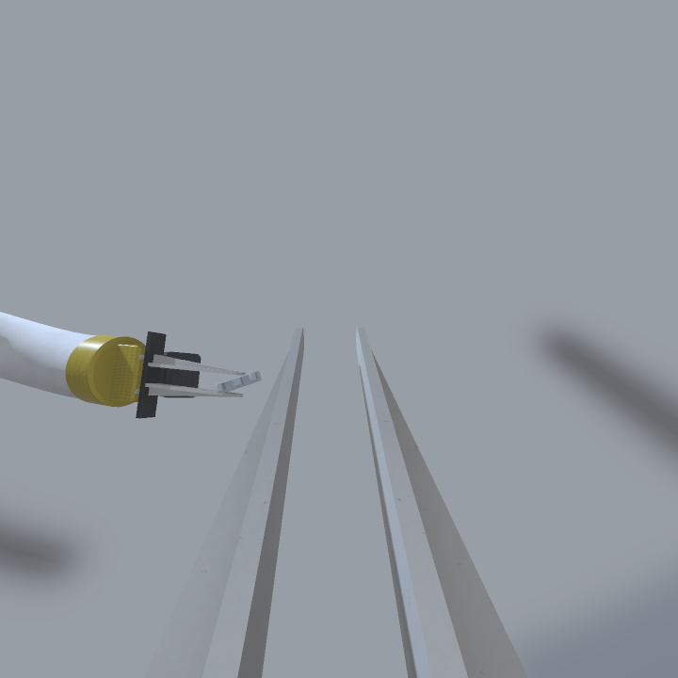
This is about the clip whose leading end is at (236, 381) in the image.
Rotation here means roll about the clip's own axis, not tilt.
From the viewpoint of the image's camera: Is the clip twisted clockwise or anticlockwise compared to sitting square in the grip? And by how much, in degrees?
23° anticlockwise

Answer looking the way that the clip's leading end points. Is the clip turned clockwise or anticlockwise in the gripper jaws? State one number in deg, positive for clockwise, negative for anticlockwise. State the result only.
+23

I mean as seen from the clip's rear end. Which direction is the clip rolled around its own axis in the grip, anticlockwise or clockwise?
Clockwise
